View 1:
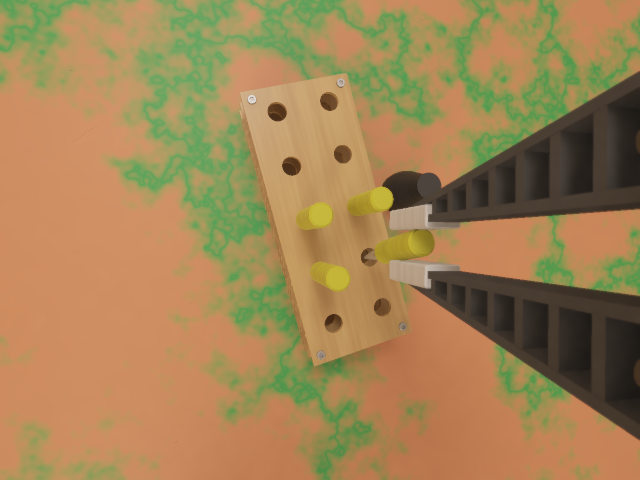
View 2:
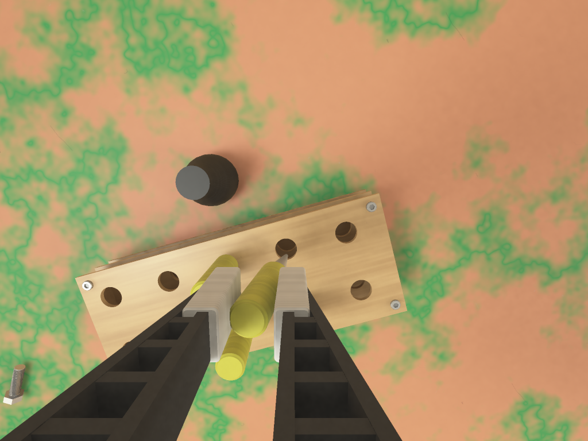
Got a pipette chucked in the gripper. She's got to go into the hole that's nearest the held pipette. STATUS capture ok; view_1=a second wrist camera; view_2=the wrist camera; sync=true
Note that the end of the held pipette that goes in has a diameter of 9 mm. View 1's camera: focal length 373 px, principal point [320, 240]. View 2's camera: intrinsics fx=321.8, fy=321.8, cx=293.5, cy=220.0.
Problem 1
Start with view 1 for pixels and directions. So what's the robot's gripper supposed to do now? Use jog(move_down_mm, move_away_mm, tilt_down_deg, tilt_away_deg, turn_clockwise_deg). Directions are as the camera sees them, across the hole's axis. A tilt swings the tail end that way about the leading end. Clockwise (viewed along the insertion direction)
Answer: jog(-0.5, 3.0, 8, 1, 0)
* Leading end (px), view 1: [365, 257]
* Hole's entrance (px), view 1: [369, 257]
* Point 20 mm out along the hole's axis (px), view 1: [381, 258]
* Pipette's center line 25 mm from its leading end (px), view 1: [380, 253]
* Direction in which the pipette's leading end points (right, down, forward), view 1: [-0.21, 0.14, 0.97]
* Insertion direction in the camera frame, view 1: [-0.22, 0.00, 0.98]
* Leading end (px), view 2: [286, 255]
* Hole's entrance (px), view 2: [286, 249]
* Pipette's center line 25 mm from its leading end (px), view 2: [277, 270]
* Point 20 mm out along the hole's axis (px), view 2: [284, 259]
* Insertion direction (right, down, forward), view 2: [0.00, -0.16, 0.99]
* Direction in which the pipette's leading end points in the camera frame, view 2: [0.14, -0.16, 0.98]
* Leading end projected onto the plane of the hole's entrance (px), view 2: [286, 254]
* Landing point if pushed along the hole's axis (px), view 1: [364, 257]
